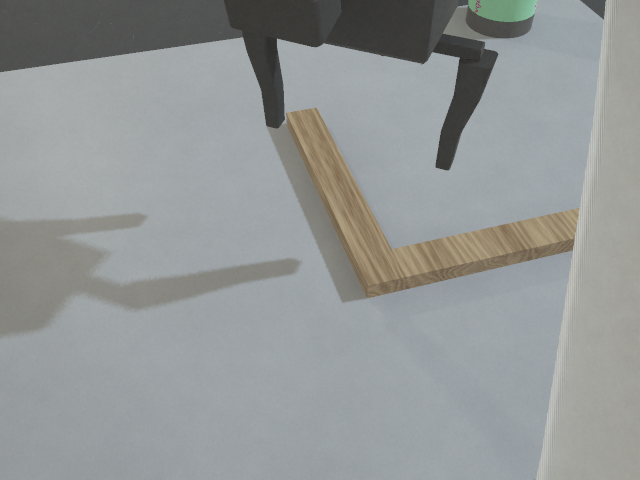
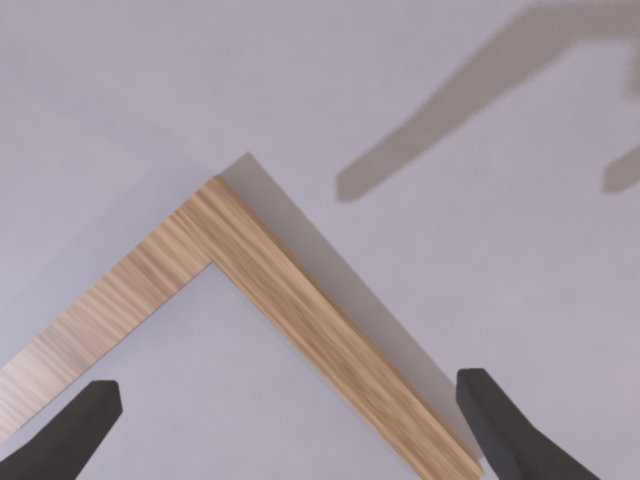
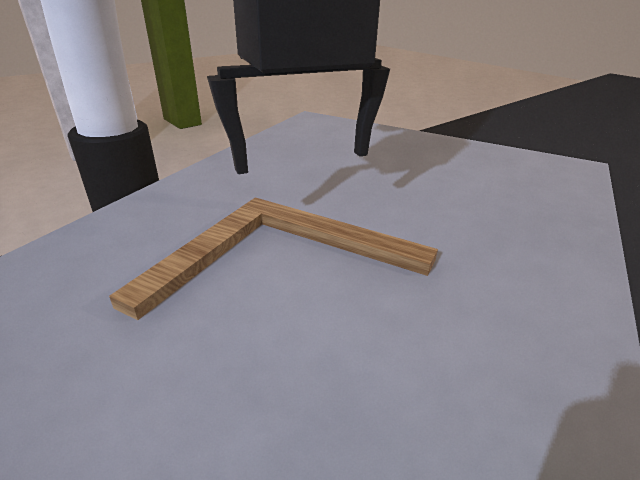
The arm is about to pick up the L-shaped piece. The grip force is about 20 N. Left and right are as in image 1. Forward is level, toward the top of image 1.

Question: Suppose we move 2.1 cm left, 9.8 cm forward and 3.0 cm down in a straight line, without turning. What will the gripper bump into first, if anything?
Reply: Nothing
